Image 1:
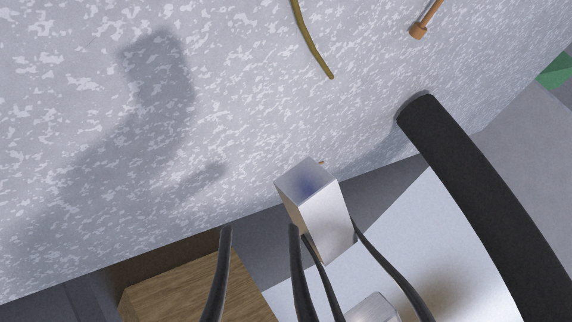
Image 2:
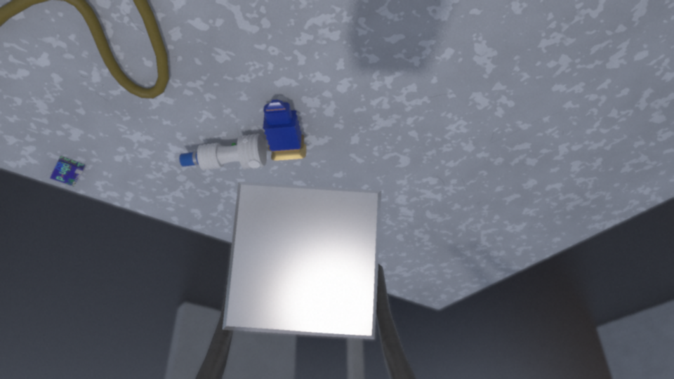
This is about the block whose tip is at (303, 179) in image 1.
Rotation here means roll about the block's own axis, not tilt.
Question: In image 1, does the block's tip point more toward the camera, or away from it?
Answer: Toward

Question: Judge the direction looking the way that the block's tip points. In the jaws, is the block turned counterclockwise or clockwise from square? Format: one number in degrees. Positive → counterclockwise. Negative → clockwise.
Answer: -5
